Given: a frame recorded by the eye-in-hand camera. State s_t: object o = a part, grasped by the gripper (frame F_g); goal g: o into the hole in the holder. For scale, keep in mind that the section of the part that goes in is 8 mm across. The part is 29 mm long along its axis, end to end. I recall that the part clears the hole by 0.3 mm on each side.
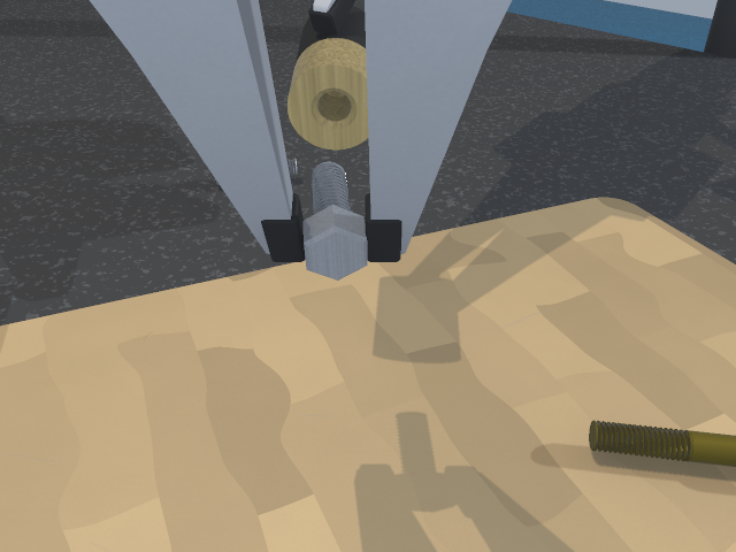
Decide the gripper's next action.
Swing the part's tail end 6° left, pivoting on its tip. Move the part 0.0035 m to the near side. Then push it straight in.
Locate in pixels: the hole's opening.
(334, 109)
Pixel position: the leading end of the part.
(328, 175)
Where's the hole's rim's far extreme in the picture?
(332, 124)
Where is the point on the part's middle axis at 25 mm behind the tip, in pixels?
(335, 244)
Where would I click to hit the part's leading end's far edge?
(327, 189)
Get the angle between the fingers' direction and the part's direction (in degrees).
71°
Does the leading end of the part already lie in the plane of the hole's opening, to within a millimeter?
No
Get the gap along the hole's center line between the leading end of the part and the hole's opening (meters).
0.0245 m
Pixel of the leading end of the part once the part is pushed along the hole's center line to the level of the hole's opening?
(334, 121)
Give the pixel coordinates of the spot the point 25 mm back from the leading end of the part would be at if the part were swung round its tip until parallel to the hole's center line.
(321, 245)
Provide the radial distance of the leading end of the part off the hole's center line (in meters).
0.0035 m
